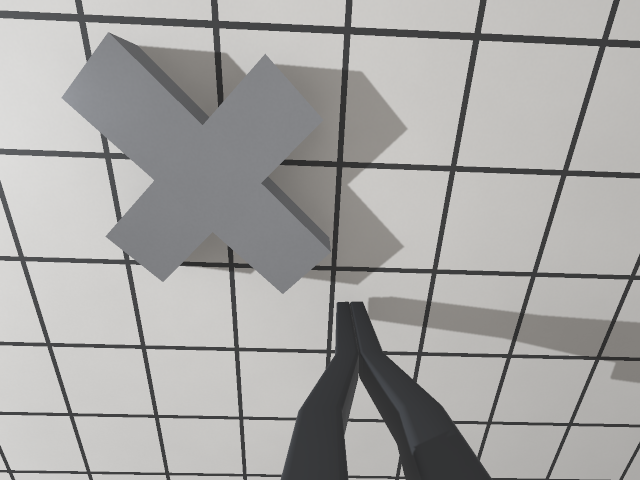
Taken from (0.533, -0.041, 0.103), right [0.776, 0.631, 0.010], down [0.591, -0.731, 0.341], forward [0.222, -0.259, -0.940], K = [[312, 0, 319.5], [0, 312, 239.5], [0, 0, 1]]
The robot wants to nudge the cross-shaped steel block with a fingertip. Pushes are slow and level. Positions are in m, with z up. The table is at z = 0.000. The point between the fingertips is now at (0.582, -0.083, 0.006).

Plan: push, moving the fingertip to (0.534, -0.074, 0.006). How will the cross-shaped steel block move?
It slides along with almost no turn.

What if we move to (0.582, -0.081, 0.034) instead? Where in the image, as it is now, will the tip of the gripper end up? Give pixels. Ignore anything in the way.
(362, 365)
